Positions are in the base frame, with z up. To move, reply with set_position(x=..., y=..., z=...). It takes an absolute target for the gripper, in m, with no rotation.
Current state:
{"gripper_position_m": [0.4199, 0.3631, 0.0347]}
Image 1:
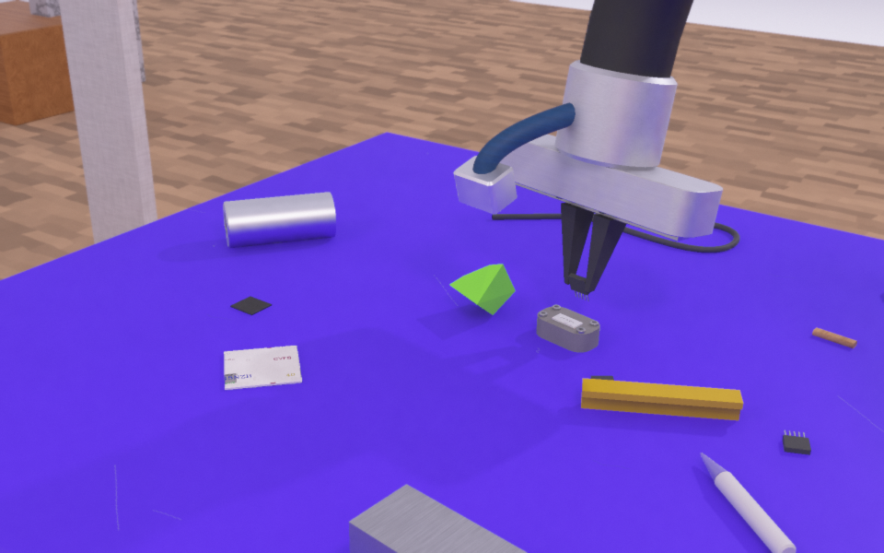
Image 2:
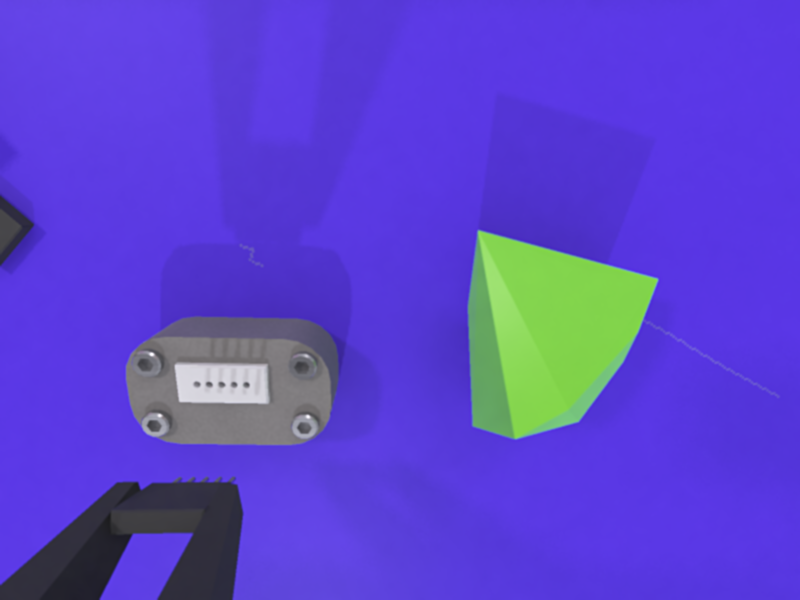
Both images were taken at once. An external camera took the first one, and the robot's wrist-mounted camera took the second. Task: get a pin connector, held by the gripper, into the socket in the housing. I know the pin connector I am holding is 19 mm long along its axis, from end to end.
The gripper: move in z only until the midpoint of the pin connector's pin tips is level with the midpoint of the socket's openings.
set_position(x=0.4199, y=0.3631, z=0.0244)
